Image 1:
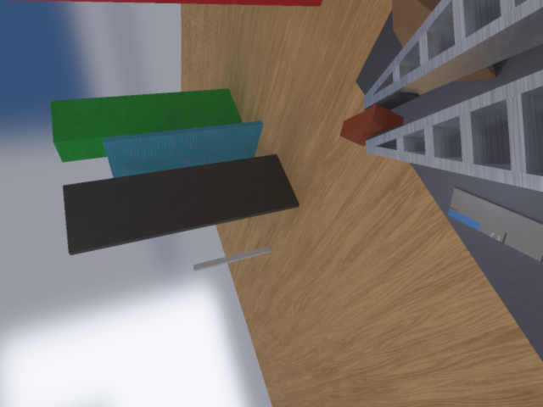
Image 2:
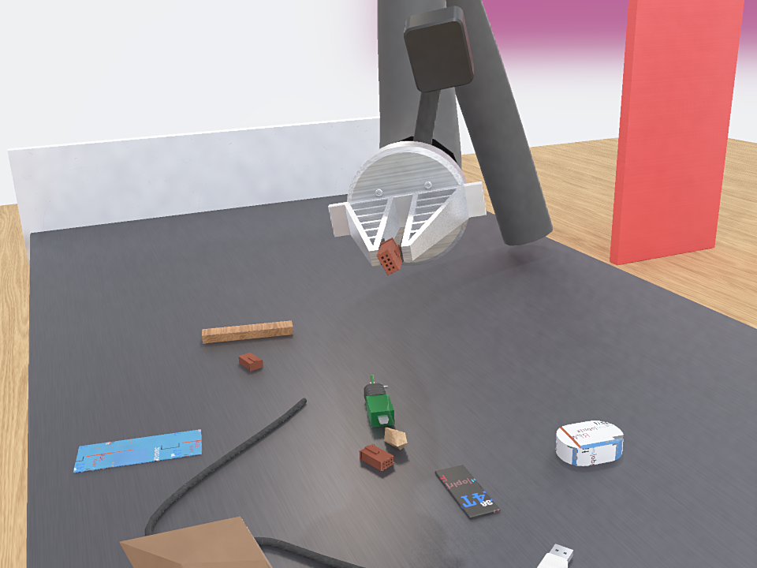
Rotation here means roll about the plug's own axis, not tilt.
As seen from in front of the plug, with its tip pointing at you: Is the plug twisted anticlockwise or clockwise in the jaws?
anticlockwise
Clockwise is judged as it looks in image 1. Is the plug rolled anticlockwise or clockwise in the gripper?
clockwise
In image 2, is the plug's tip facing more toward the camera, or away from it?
toward
